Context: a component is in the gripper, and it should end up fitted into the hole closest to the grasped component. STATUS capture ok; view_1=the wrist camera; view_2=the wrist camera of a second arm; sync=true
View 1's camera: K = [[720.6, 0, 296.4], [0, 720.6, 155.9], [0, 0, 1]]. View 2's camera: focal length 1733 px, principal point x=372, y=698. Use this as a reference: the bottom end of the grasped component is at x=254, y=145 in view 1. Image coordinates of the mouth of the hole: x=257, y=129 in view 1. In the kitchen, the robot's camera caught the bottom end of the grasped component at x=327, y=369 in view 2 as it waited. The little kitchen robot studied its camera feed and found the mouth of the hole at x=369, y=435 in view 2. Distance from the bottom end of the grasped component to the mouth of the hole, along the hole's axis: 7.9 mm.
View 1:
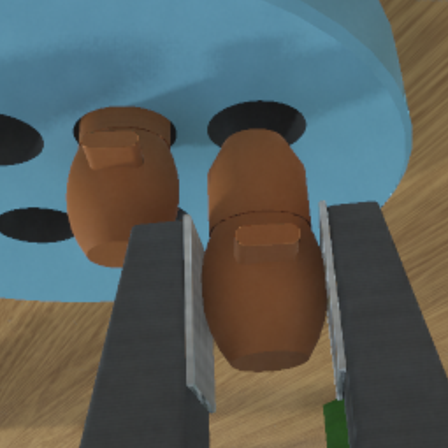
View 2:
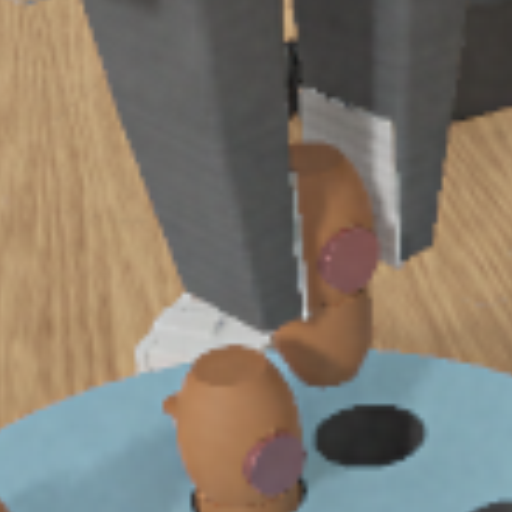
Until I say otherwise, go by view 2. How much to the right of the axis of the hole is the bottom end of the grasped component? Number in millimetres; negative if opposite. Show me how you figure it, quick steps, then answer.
Tip at x=327, y=369, hole at x=369, y=435
Gap along the axis ≈ 7.9 mm
Pushed straight in, it lands at x=331, y=416
Its miss has a component of 35.6 px to the left
Scale that way ≈ 6.87 px/mm
Offset = 35.6 / 6.87 = 5.2 mm
=> -5.2

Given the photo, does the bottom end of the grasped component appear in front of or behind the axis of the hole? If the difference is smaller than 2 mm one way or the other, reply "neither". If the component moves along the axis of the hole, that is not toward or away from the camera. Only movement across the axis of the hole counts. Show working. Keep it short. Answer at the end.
View 2: tip at x=327, y=369, hole at x=369, y=435
View 1: tip at x=254, y=145, hole at x=257, y=129
Let g be the gap along the axis, d the offset away from view 2's camera, and s the offset to the right in view 2
s ≈ -5.2 mm
In view 2 it looks 9.8 mm out along the axis: 0.83 g + 0.56 d + 0.01 s = 9.8
In view 1 it looks 2.5 mm out along the axis: 0.84 g - 0.43 d + 0.32 s = 2.5
Solving: g = 7.9 mm, d = 5.8 mm
=> behind

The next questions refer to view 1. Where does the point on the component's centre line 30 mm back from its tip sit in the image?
x=268, y=344

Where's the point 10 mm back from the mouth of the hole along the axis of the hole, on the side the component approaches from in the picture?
x=261, y=182

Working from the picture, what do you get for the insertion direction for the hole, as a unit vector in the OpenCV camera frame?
[-0.09, -0.86, 0.50]

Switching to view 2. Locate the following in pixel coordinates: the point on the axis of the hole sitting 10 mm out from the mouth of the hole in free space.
x=364, y=376

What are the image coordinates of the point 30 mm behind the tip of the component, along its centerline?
x=306, y=174

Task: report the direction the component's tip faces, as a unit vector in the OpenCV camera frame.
[0.07, 0.73, 0.68]

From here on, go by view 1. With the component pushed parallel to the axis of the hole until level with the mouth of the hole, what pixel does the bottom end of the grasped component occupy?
x=251, y=102

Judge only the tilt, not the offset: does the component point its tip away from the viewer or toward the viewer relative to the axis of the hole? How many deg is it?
0 degrees

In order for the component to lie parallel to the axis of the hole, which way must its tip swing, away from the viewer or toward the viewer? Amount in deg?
0 degrees
